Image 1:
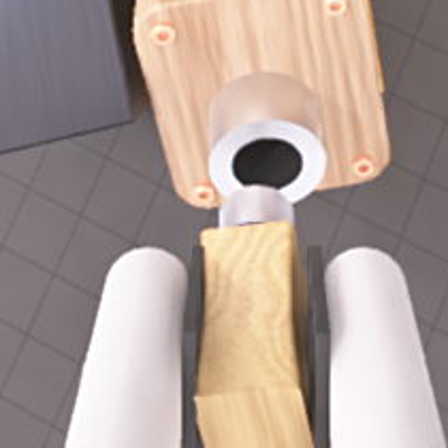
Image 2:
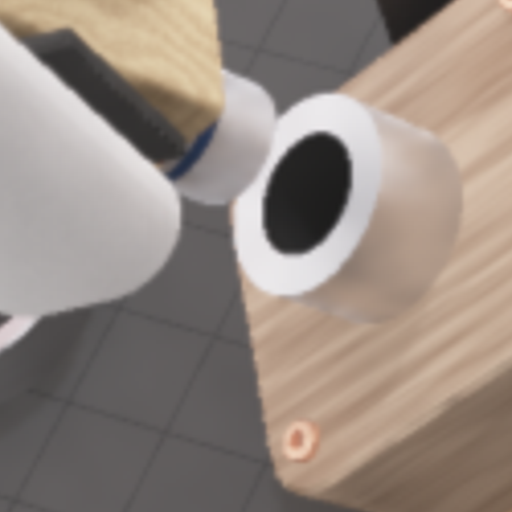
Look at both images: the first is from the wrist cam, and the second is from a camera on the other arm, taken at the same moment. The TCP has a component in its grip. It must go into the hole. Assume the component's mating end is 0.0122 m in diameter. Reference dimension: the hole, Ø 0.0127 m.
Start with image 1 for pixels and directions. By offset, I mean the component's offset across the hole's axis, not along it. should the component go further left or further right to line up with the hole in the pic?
further right
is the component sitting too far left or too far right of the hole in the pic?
too far left
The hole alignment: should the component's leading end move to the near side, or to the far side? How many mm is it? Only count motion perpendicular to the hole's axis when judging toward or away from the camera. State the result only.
0.1 mm to the near side
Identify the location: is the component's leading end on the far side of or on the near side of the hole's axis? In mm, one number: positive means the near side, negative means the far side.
-0.1
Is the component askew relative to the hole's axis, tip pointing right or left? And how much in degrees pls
3.0° right
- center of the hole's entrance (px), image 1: (267, 165)
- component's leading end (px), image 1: (256, 210)
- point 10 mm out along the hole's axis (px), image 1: (271, 215)
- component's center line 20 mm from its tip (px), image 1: (257, 334)
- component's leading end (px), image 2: (235, 146)
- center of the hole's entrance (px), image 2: (306, 193)
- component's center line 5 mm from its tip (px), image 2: (193, 128)
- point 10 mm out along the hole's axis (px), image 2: (227, 162)
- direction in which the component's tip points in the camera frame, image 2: [0.65, 0.33, 0.68]
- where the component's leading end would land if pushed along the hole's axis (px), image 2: (303, 173)
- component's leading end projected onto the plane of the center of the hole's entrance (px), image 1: (254, 166)
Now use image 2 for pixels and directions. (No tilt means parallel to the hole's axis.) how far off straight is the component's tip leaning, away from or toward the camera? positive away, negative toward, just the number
-3.3°
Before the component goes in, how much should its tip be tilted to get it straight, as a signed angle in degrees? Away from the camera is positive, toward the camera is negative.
+3.3°
